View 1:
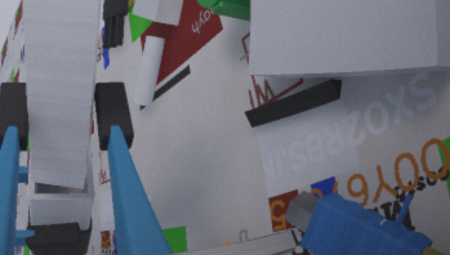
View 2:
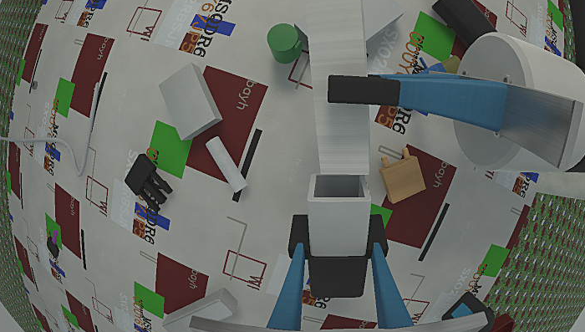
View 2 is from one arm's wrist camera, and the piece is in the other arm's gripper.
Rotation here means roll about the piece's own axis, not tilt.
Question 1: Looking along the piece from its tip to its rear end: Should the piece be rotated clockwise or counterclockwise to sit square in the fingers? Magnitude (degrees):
10° clockwise
